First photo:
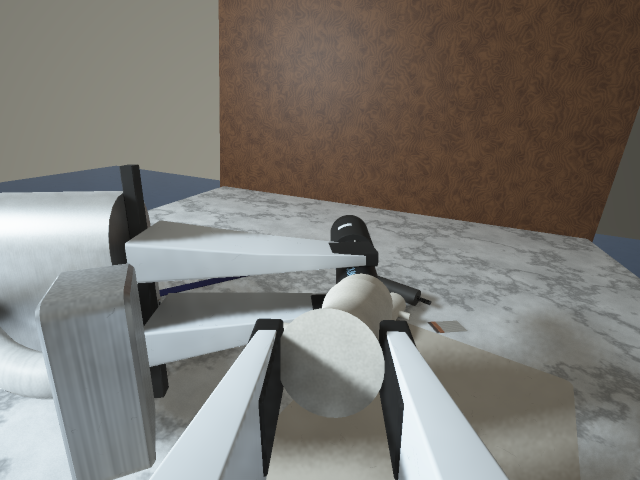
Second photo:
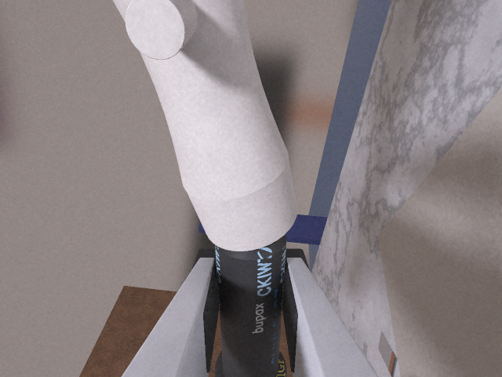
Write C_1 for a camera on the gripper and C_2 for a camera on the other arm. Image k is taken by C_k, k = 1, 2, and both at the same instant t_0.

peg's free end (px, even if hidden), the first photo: (360, 299)
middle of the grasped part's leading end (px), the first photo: (361, 304)
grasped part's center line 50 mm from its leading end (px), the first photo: (344, 335)
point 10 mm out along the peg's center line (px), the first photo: (361, 308)
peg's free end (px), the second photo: (250, 231)
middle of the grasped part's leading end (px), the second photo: (250, 214)
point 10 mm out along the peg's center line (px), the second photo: (250, 203)
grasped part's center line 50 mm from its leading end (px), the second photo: (193, 37)
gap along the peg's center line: 0.0060 m
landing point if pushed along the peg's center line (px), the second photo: (250, 231)
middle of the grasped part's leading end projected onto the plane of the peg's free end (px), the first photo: (360, 299)

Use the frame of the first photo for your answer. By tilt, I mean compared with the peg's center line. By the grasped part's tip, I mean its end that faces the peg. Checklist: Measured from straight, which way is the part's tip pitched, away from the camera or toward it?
The tip is pitched 15° away from the camera.

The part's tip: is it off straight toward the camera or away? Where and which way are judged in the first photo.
Away, by 15°.

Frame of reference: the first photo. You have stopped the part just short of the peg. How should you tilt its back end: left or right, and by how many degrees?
Right, 8°

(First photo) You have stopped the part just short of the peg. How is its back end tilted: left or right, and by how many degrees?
Left, 8°
